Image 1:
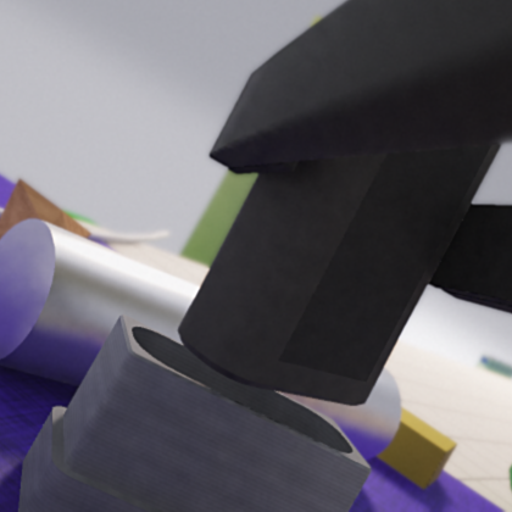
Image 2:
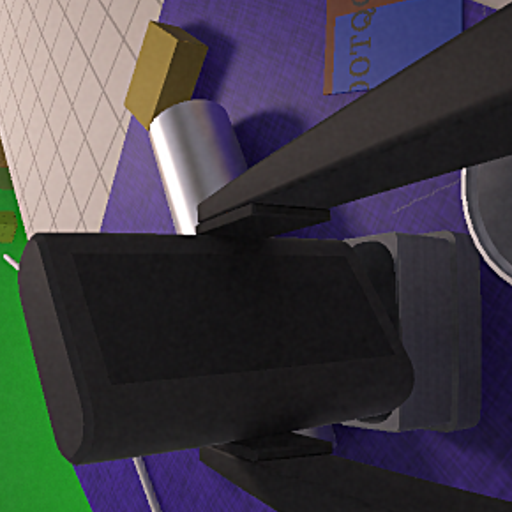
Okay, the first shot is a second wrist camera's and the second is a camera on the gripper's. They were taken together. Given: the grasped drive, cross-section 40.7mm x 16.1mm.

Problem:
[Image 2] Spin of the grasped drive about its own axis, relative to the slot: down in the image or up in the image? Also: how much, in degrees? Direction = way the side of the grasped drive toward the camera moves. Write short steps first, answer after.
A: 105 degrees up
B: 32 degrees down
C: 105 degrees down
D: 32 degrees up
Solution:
Across its tip, its midline runs from (328, 254) to (400, 401)
Matched to the slot, that would run from (358, 236) to (365, 411)
So it's rolled about 32° up in the image
So: D
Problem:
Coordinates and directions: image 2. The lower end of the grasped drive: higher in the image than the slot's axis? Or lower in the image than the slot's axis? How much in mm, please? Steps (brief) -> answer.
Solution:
Tip at (363, 323), slot at (368, 332)
Gap along the axis ≈ 5.3 mm
Pushed straight in, it lands at (379, 323)
Its miss has a component of 8.4 px up in the image
Scale that way ≈ 4.44 px/mm
Offset = 8.4 / 4.44 = 1.9 mm
So: higher, 1.9 mm
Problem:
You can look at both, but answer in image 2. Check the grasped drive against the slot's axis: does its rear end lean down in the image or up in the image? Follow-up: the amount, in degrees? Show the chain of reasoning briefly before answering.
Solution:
Tip at (363, 323)
50 mm back along its center line: (166, 336)
If it were straight, that would be at (166, 324)
The difference has a component of 12.2 px down in the image
At about 5.67 px/mm, that's 12.2 / 5.67 = 2.2 mm
Its rear end leans asin(2.2 / 50) = 3° that way, so its tip points up in the image
So: down, 3 degrees
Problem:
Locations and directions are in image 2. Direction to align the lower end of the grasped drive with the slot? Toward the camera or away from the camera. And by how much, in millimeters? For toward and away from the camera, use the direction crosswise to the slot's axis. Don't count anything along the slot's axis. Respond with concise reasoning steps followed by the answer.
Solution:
Image 2: tip at (363, 323), slot at (368, 332)
Image 1: tip at (274, 373), slot at (243, 389)
Let g be the gap along the axis, d the offset away from image 2's camera, and s the offset downward in image 2
s ≈ -1.9 mm
In image 2 it looks 1.2 mm out along the axis: 0.68 g + 0.73 d + 0.01 s = 1.2
In image 1 it looks 4.6 mm out along the axis: 0.97 g + 0.21 d - 0.08 s = 4.6
Solving: g = 5.3 mm, d = -3.3 mm
So: away, 3.3 mm
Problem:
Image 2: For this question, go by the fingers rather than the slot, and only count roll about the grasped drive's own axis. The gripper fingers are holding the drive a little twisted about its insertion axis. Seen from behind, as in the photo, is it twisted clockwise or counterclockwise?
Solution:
Counterclockwise
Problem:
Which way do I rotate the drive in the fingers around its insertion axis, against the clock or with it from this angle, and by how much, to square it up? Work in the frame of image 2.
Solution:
With the clock, 32°
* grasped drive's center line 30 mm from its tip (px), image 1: (362, 206)
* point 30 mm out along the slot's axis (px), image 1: (335, 229)
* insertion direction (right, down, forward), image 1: [-0.50, 0.87, 0.02]
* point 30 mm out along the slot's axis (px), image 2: (267, 333)
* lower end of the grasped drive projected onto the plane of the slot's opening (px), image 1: (258, 402)
